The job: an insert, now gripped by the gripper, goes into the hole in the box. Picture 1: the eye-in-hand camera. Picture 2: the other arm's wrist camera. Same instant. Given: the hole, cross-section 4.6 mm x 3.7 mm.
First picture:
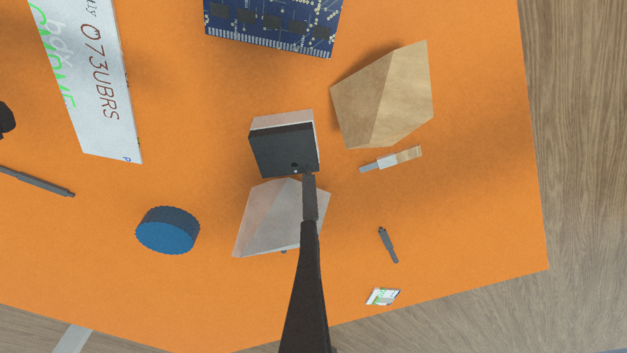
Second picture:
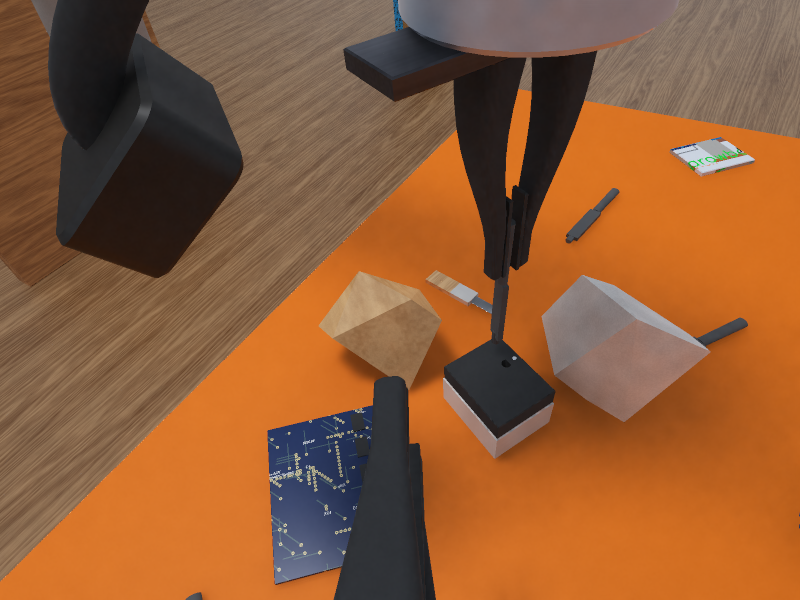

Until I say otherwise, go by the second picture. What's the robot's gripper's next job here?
Swing the insert's tail end 3 degrees to the near side, pivoting on its tip. Roll it 16 degrees counterclockwise, as seen from its tail end. Move the insert 6.1 mm right and 7.0 mm to the near side. Then slide it straight in.
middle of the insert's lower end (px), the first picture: (308, 170)
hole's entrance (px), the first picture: (294, 165)
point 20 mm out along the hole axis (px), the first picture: (292, 185)
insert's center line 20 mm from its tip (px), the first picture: (309, 193)
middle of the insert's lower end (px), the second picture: (495, 341)
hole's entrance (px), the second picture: (506, 363)
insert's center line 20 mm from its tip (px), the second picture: (498, 312)
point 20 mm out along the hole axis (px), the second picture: (509, 337)
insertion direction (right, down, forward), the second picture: [0.08, 0.68, 0.72]
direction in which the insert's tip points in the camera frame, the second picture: [0.06, 0.72, 0.70]
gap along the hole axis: 7.2 mm
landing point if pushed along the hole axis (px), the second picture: (494, 350)
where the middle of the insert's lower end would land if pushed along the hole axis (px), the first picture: (308, 164)
